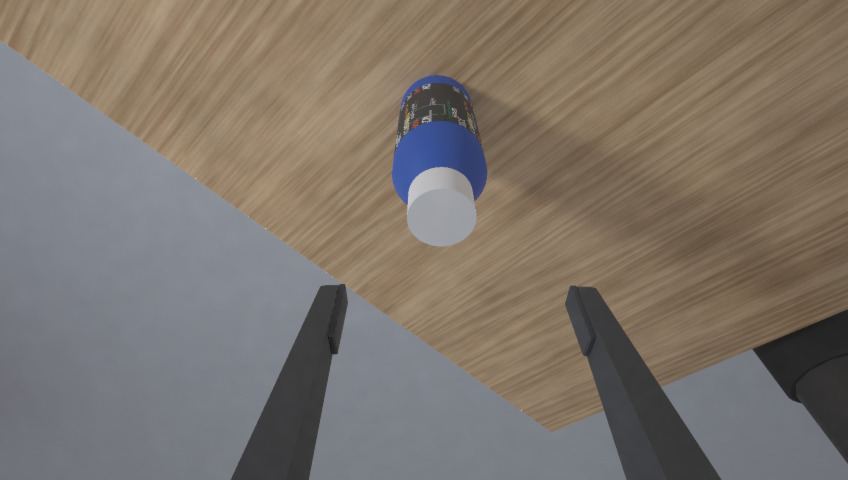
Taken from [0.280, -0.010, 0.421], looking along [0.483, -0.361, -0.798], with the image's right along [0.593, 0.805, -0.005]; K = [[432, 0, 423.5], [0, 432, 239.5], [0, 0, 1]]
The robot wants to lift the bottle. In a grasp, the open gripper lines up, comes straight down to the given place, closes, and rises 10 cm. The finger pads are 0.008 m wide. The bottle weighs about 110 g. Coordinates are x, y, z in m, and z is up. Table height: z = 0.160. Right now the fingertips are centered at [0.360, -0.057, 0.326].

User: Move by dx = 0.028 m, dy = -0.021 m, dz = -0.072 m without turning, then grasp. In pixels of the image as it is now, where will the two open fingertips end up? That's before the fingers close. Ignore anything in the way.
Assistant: [376, 242] and [513, 243]

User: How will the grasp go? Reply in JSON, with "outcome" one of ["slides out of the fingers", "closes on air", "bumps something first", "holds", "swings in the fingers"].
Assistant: {"outcome": "closes on air"}
